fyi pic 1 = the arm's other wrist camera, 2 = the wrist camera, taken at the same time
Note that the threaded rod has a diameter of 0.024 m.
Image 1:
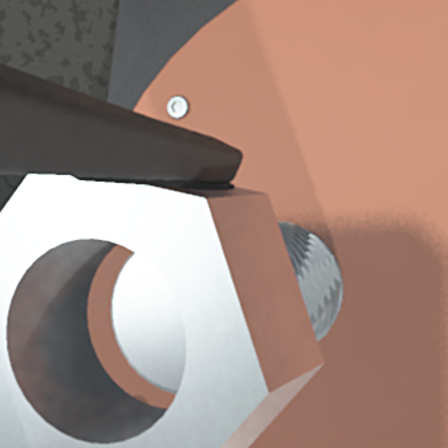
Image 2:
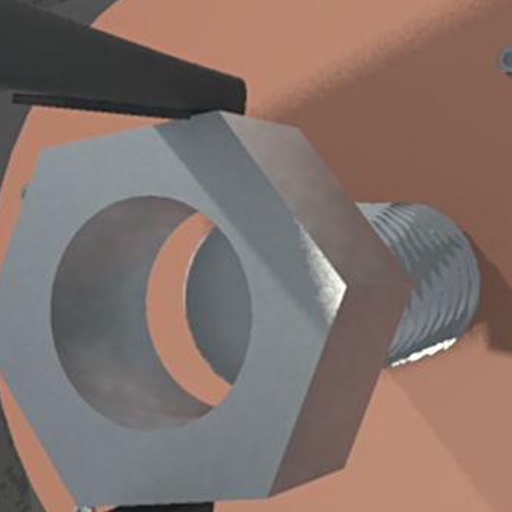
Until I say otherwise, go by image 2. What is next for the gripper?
Swing the held hex nut's rear end 2° toward the bottom of the picture and 3° to the far side, pivoting on its leading end. Then slide it straight on.
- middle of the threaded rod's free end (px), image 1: (184, 313)
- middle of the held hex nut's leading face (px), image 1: (166, 318)
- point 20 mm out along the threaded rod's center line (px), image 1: (125, 330)
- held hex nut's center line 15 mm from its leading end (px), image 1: (113, 334)
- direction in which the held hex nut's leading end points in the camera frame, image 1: [0.47, -0.02, 0.88]
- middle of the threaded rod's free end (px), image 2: (261, 301)
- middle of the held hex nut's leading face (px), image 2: (235, 305)
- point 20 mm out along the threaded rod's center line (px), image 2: (173, 315)
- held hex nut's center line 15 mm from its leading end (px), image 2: (172, 310)
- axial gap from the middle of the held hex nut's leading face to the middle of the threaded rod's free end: 7 mm
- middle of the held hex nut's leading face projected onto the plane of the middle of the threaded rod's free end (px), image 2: (261, 301)
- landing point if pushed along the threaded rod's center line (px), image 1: (183, 313)
